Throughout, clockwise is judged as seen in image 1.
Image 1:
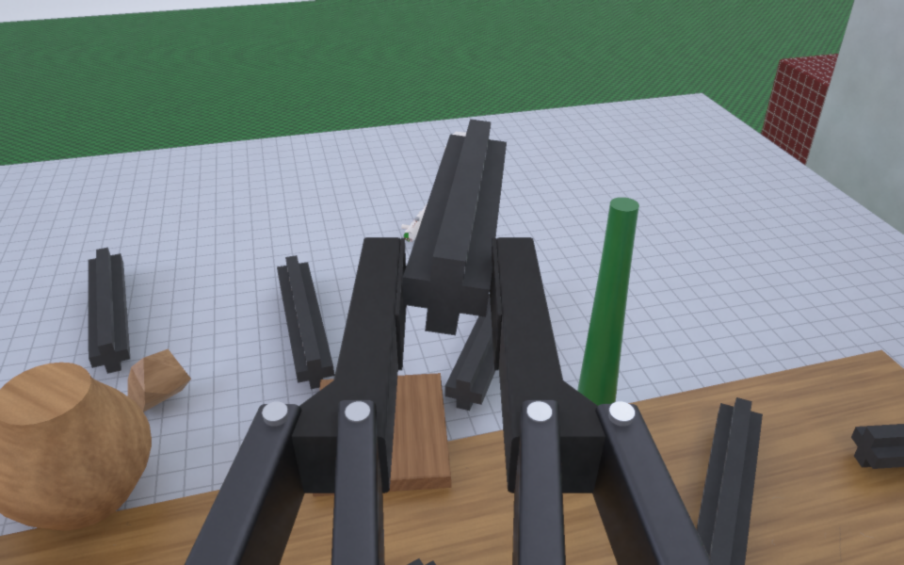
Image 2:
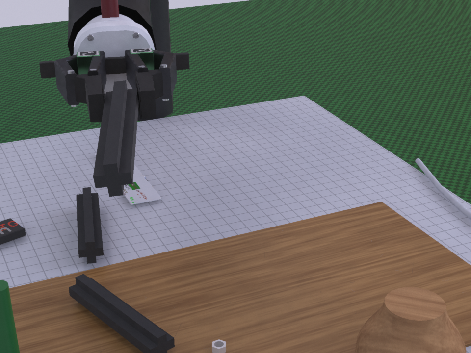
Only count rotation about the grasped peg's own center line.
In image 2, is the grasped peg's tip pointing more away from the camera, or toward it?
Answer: toward
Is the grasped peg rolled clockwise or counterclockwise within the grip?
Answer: clockwise
